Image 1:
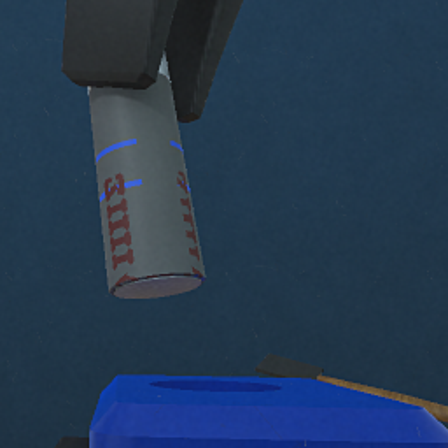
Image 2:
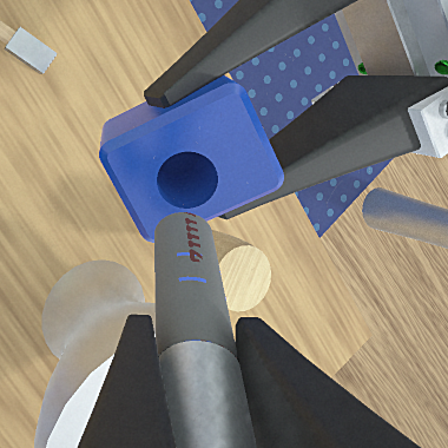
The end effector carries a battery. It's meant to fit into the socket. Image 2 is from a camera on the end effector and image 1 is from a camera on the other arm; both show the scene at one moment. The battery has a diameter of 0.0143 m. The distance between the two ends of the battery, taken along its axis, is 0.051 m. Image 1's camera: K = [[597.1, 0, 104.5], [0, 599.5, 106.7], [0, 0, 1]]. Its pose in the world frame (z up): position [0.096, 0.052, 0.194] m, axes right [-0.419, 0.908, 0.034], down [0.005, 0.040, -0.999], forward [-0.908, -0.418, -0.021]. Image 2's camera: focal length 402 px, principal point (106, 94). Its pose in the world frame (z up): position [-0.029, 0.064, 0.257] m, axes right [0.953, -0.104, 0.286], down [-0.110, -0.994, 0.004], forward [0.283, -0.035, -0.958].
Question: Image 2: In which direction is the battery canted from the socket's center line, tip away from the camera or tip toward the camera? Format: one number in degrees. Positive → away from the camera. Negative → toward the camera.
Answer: -8
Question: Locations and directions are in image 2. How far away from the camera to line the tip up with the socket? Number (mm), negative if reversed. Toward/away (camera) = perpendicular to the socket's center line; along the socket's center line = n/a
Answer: -8
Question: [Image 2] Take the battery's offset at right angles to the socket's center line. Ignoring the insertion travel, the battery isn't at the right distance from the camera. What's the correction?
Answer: Bring it closer to the camera.
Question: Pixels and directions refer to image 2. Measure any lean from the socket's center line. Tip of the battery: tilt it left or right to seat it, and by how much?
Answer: Left by 7°
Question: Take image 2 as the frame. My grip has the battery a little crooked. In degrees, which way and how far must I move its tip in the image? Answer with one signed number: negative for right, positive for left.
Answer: 7°
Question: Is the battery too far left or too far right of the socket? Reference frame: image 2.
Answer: left
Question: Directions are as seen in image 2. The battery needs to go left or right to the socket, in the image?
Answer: Right
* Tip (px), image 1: (157, 288)
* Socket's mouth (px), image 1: (214, 385)
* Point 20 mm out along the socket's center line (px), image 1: (207, 227)
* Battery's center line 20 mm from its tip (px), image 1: (139, 162)
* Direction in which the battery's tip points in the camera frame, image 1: [0.10, 0.87, -0.48]
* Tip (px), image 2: (182, 234)
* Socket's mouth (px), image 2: (187, 180)
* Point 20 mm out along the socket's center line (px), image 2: (202, 217)
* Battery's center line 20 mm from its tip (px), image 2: (190, 302)
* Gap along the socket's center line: 12 mm
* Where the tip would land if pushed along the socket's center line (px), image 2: (176, 210)
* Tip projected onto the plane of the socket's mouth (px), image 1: (158, 380)
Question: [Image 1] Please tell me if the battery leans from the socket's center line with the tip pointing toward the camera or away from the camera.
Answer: Toward
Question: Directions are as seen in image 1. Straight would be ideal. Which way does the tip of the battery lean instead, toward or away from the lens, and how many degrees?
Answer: Toward the lens, 8°
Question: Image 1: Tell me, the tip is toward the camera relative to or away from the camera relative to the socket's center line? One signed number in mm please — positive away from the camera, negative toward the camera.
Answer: +6
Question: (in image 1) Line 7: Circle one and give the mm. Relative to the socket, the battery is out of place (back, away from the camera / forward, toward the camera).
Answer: Back, away from the camera, 6 mm
